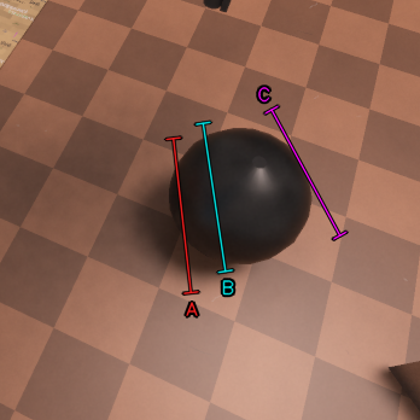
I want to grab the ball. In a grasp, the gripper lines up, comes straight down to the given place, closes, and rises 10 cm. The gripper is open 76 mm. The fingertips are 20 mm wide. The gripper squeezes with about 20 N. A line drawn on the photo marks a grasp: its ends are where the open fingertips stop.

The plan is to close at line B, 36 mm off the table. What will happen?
It's held firmly, and lifts cleanly.
